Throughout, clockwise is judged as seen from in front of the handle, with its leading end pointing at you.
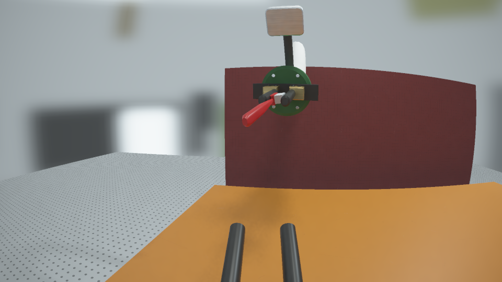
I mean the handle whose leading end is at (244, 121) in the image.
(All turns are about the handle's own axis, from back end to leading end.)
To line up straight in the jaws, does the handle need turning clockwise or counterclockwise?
Clockwise
